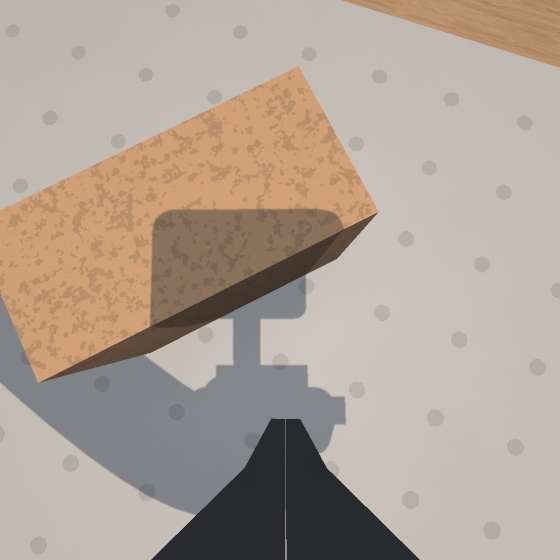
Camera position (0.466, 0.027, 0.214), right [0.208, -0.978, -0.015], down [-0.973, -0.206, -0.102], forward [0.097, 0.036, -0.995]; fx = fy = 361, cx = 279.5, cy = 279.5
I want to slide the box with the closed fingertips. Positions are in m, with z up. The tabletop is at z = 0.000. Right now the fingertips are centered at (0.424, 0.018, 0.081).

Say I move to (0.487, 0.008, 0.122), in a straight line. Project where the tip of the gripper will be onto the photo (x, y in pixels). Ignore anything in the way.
(377, 251)

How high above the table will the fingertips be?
0.122 m

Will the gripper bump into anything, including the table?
No.
